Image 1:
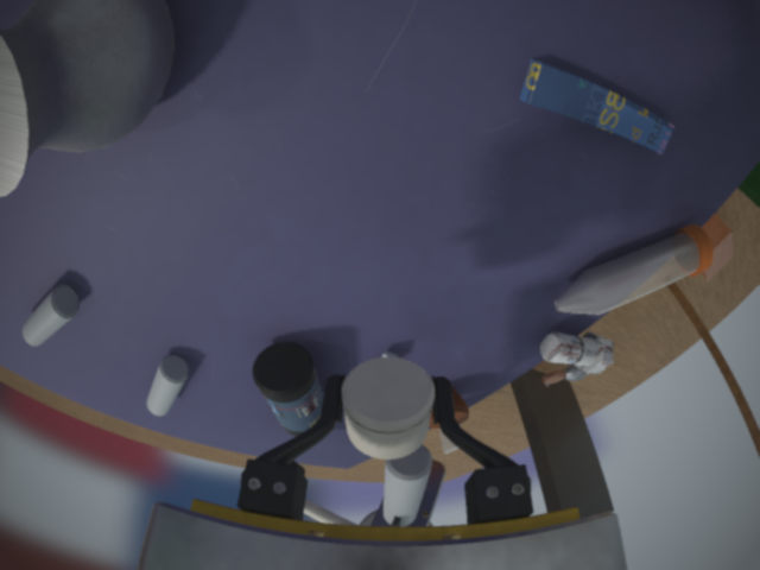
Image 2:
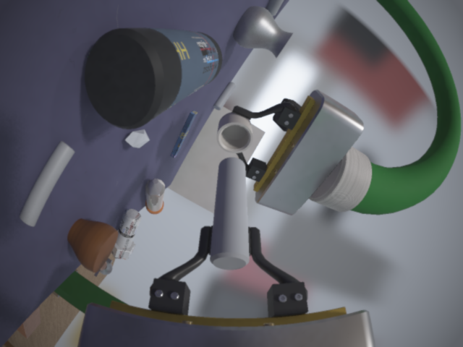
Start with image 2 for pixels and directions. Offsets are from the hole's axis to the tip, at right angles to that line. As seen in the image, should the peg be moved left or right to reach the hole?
Right
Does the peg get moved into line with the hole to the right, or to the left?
right
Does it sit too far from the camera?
Yes.
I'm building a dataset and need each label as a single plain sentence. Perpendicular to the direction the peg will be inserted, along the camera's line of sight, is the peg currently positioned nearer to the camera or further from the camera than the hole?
It is positioned further from the camera.
